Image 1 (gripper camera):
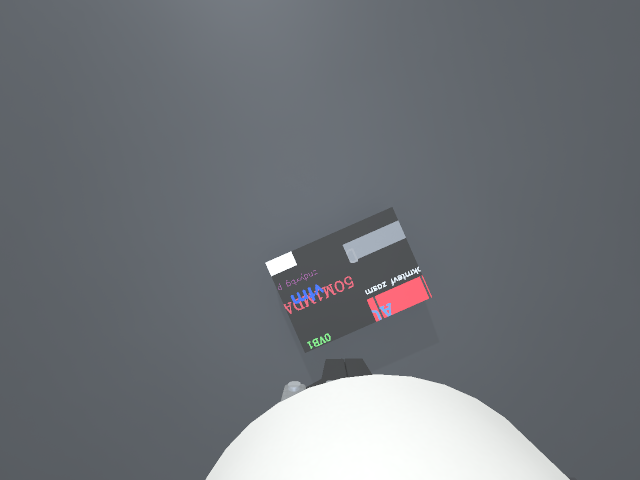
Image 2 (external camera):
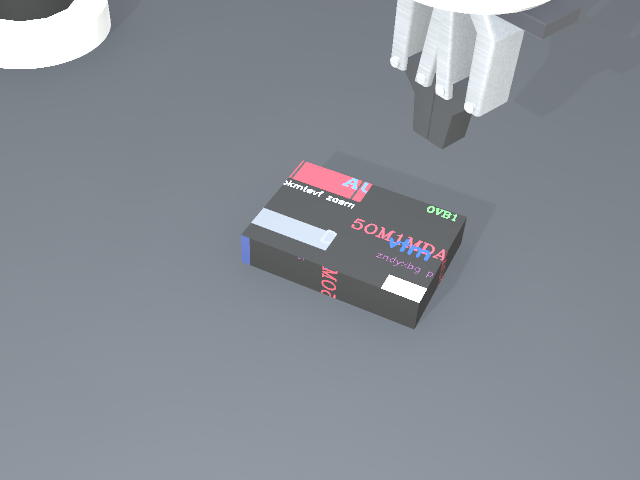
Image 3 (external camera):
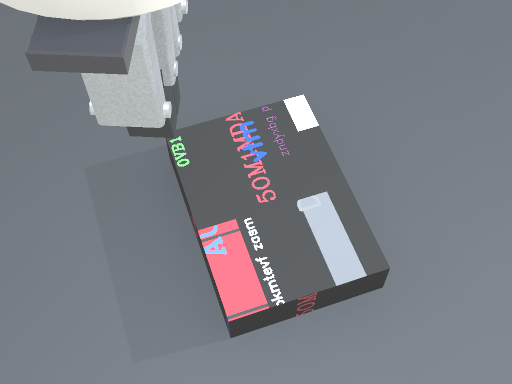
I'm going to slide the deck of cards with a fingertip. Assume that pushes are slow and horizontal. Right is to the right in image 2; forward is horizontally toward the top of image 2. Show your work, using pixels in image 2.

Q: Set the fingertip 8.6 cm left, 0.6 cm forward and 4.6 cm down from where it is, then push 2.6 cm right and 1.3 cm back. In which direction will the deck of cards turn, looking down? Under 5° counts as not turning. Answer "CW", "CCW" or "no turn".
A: Center of mass: (354, 239)
Path: (237, 199) to (293, 220)
The line of the push goes through the center of mass.
That leaves almost no lever to turn it.
Answer: no turn
